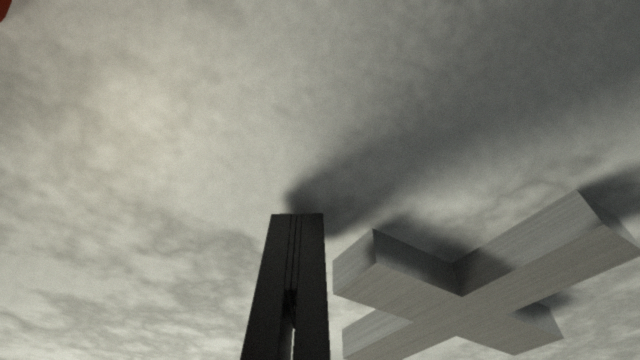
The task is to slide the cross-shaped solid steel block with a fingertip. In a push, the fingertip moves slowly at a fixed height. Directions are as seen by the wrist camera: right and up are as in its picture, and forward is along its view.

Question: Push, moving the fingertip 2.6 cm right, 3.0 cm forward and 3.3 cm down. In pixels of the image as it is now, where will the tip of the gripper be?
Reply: (370, 307)

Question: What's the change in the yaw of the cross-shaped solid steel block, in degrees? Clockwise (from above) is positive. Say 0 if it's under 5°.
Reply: -32

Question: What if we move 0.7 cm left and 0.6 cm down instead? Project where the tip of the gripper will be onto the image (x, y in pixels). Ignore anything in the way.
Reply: (276, 256)
